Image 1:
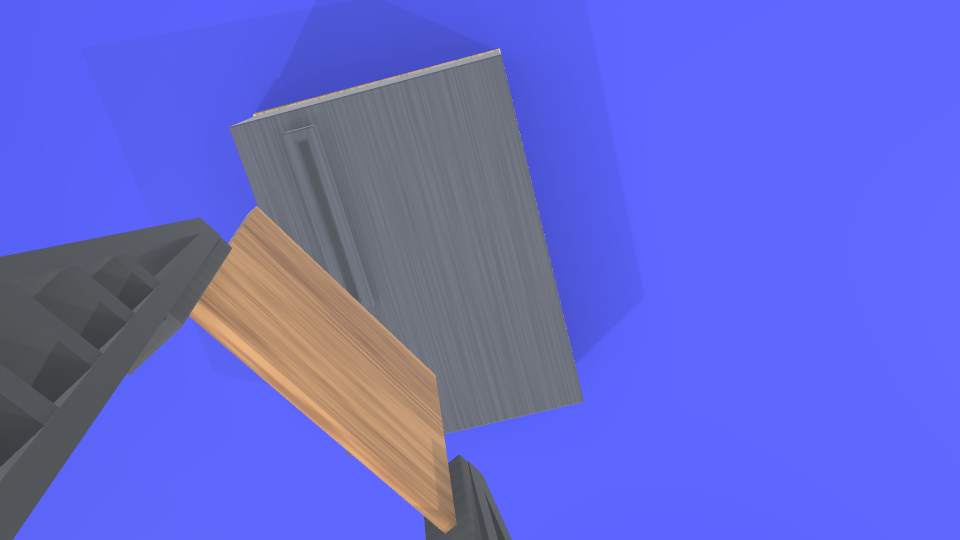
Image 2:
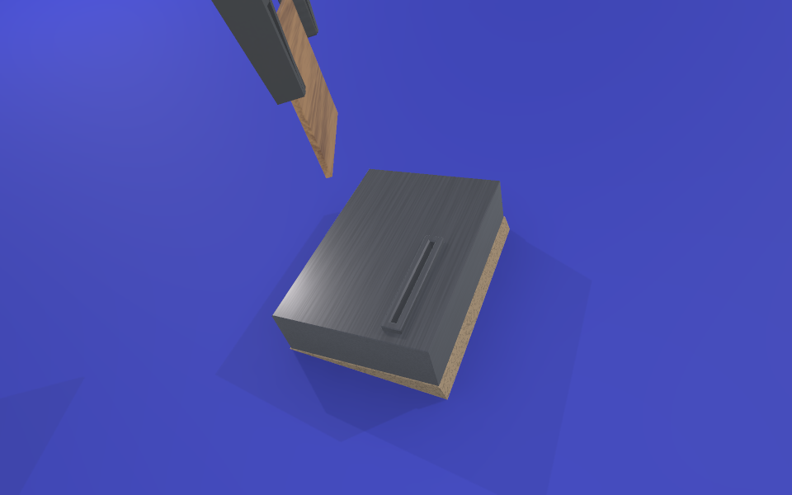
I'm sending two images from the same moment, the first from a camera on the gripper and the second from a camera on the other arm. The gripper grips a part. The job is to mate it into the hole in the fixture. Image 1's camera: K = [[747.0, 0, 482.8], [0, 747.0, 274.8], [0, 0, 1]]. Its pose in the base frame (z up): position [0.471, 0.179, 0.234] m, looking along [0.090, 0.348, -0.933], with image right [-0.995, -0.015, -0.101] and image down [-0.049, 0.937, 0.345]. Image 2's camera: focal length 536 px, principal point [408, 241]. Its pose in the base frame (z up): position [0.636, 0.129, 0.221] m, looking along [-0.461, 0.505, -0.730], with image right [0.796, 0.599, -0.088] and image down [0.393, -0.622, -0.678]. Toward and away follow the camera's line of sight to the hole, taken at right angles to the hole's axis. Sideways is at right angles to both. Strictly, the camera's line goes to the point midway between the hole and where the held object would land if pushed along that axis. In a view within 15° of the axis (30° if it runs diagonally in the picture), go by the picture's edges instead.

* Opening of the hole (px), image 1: [328, 224]
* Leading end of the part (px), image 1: [346, 298]
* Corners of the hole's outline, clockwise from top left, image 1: [296, 143], [306, 140], [359, 300], [350, 302]
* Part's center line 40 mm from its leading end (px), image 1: [333, 400]
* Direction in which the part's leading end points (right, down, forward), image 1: [-0.12, -0.33, 0.94]
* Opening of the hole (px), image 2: [413, 278]
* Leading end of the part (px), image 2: [332, 143]
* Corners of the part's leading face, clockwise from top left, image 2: [332, 114], [338, 113], [332, 177], [326, 178]
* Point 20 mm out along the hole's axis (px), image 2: [404, 247]
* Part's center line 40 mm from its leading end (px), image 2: [287, 36]
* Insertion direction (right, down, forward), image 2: [0.19, 0.70, 0.69]
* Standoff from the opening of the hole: 72.1 mm
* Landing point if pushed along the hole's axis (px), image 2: [378, 272]
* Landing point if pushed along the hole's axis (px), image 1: [388, 209]
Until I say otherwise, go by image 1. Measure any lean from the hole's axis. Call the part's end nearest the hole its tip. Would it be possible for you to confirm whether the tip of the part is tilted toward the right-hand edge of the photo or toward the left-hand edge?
It is tilted toward the left-hand edge.
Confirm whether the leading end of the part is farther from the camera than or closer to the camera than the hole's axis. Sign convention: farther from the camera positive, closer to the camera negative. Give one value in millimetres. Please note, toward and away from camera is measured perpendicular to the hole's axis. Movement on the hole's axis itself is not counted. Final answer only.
-12.9
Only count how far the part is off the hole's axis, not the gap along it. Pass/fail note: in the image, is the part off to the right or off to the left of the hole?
Off to the right
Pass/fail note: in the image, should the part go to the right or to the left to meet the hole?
To the left
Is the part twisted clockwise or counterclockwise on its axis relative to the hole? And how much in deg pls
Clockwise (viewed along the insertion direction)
Counterclockwise, 27 deg
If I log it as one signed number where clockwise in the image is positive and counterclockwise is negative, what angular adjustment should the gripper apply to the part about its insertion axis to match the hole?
27°
